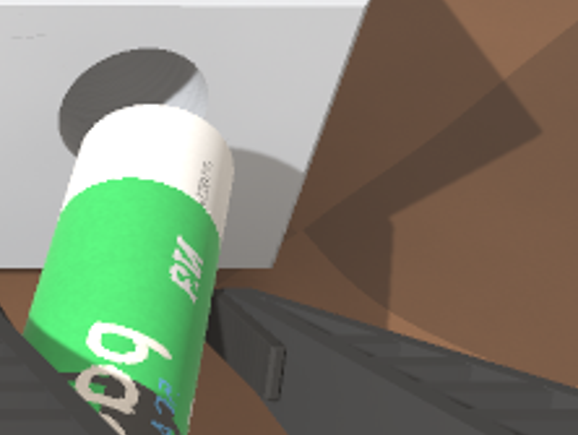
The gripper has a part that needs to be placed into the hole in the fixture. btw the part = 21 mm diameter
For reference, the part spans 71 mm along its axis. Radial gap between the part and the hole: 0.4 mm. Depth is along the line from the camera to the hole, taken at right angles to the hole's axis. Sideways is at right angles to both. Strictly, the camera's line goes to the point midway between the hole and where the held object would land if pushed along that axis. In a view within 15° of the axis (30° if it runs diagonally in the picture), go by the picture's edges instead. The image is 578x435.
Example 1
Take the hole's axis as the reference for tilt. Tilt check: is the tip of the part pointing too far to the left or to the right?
right
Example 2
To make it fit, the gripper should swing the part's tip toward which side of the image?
Left
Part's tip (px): [154, 166]
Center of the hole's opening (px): [132, 111]
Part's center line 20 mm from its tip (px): [133, 254]
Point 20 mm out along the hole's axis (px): [166, 195]
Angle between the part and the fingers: 32 degrees
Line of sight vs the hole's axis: 38 degrees
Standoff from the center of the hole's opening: 13.2 mm
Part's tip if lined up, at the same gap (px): [154, 165]
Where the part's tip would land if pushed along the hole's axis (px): [133, 111]
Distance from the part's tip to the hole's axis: 0.2 mm
